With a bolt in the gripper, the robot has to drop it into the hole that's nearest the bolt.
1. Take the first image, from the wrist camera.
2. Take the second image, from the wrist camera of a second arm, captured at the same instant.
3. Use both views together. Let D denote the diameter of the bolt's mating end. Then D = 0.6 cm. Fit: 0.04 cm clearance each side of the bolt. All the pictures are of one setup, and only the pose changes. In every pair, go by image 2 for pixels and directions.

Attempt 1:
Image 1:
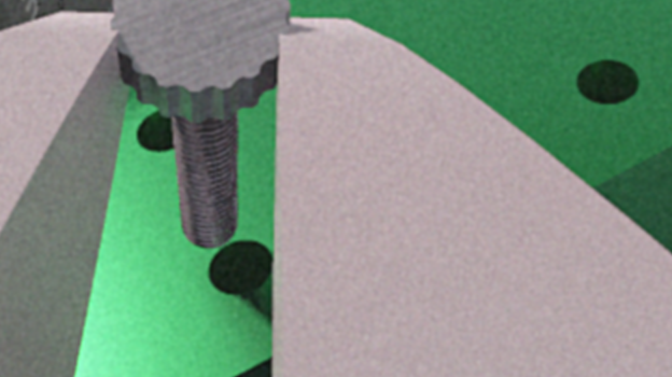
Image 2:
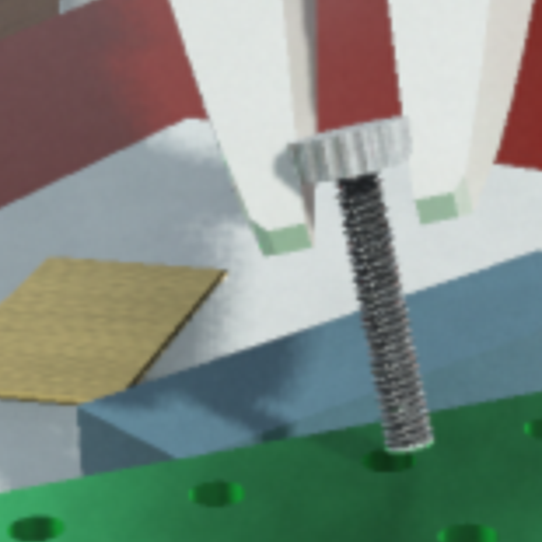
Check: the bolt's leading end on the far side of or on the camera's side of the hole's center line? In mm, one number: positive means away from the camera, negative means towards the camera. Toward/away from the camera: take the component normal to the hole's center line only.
-3.2

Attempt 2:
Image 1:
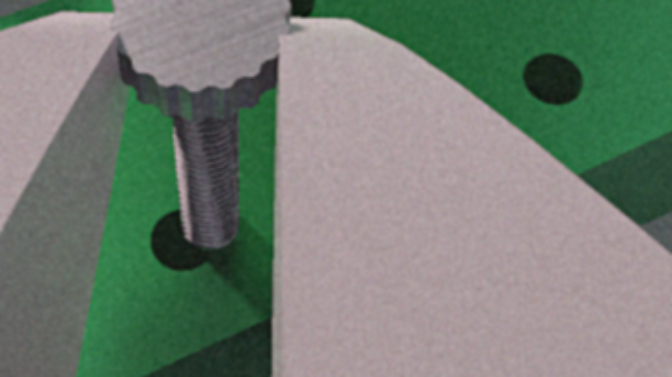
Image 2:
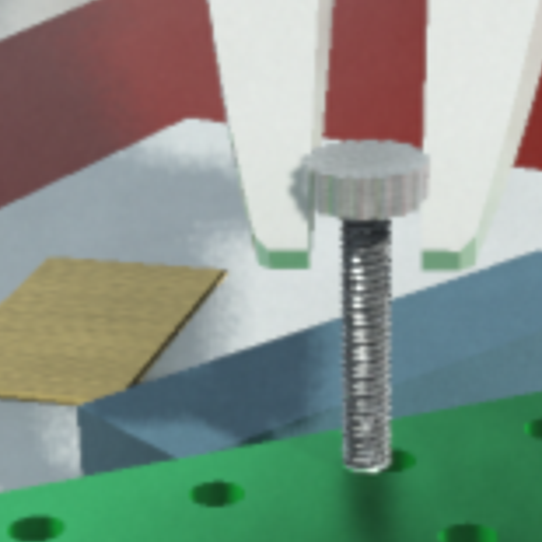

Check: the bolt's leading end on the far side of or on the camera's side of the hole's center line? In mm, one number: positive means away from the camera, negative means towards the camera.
-1.5

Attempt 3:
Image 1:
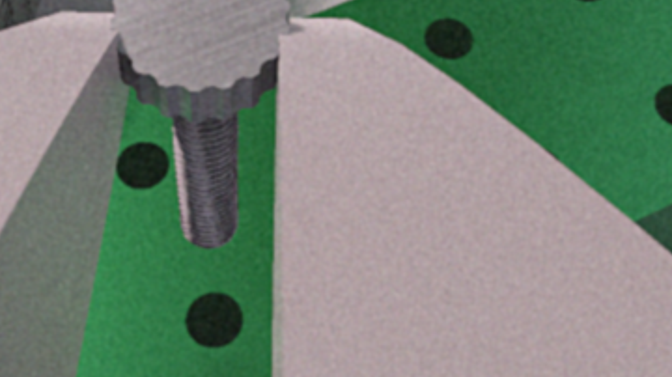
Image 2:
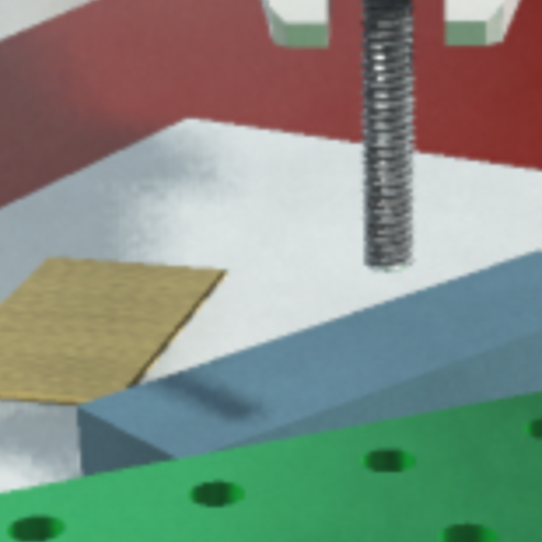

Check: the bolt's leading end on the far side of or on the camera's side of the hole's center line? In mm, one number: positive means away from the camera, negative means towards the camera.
0.1

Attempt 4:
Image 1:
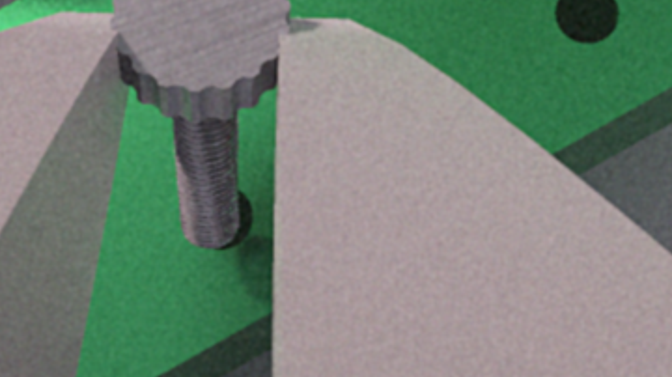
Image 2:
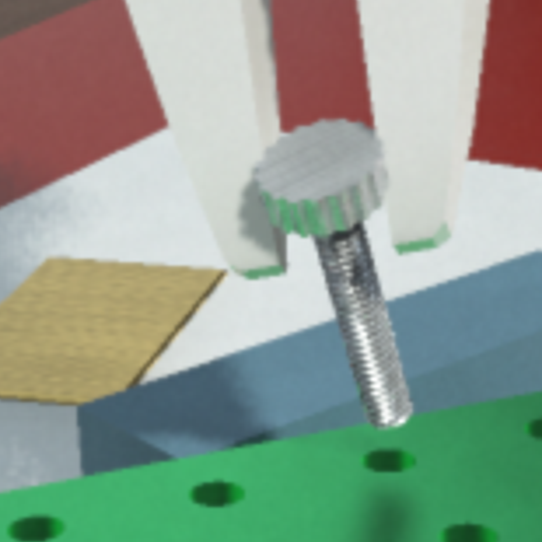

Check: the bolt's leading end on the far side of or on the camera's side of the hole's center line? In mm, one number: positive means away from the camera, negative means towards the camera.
1.3

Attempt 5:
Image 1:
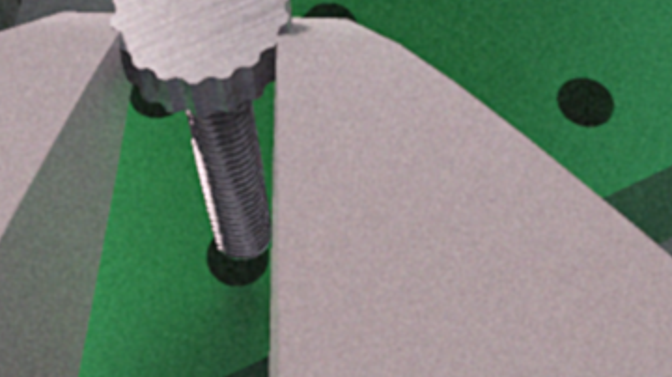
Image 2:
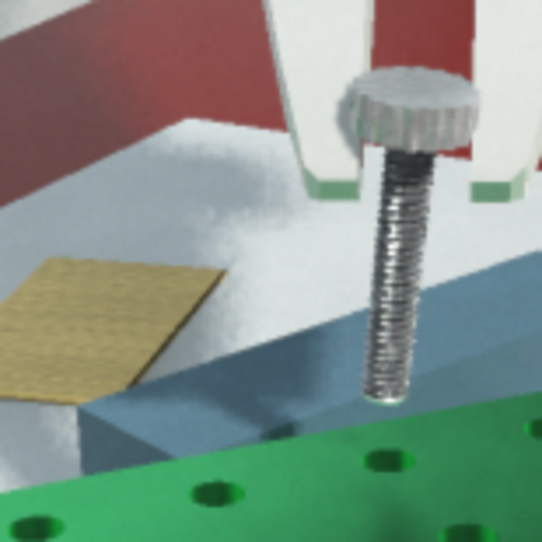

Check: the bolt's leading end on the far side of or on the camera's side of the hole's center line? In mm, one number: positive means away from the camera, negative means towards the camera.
1.3

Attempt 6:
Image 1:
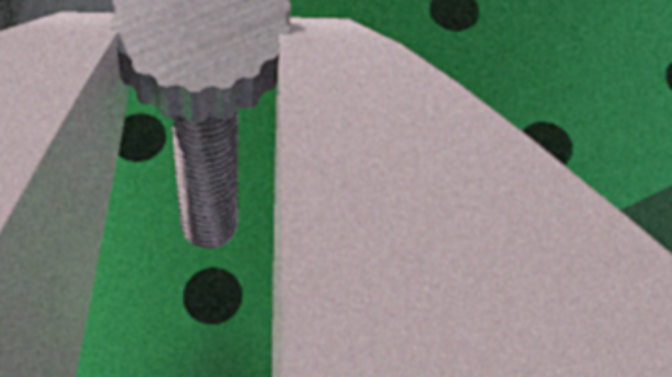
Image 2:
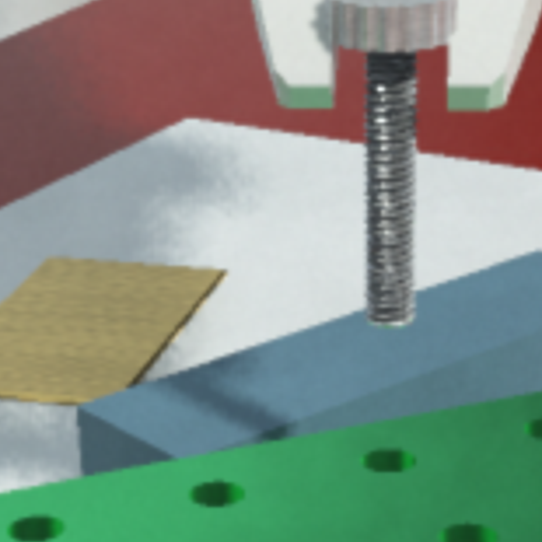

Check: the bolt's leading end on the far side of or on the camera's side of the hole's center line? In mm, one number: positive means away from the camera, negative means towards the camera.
0.0
